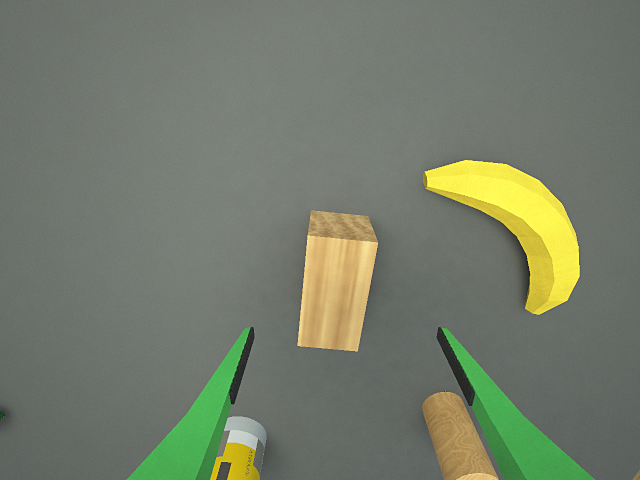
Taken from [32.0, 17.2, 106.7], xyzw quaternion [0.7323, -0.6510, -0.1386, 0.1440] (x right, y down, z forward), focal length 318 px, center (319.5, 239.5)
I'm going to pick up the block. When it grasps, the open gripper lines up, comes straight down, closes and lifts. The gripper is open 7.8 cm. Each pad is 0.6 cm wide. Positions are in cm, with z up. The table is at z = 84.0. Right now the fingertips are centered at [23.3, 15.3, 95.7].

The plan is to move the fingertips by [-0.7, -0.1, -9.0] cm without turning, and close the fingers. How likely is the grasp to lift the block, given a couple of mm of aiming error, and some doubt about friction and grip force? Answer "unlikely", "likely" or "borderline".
likely

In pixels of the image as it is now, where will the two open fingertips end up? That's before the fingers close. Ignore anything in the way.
[282, 255] and [394, 255]

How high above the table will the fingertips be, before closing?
2.7 cm
